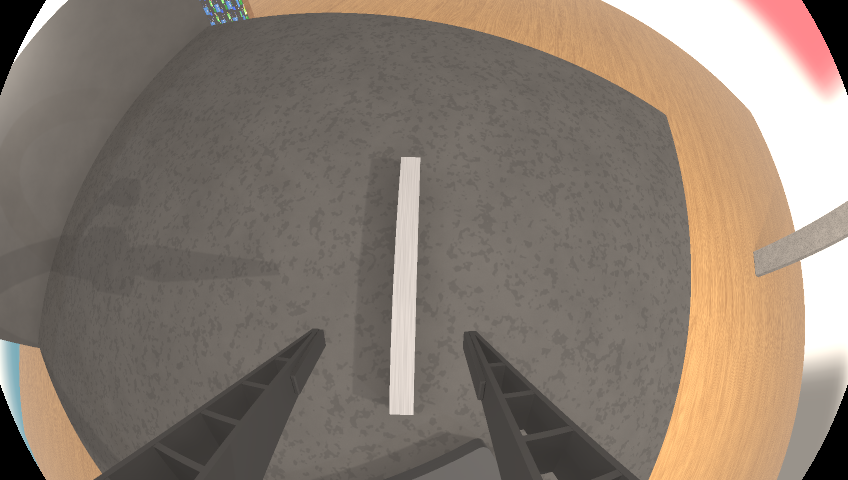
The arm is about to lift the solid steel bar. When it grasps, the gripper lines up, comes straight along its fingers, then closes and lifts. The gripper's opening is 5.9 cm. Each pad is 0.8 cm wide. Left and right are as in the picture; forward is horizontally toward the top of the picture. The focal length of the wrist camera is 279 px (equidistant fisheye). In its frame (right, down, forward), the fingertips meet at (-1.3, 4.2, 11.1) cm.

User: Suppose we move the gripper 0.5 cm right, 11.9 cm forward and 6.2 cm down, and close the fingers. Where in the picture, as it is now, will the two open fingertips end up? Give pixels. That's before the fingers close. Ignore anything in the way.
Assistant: (373, 175) and (449, 175)

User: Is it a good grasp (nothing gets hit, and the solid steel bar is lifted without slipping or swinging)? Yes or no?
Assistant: No

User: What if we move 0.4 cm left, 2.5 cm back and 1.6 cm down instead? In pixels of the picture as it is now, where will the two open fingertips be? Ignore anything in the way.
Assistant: (327, 386) and (450, 390)

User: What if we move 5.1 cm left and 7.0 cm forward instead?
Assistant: (252, 195) and (353, 190)
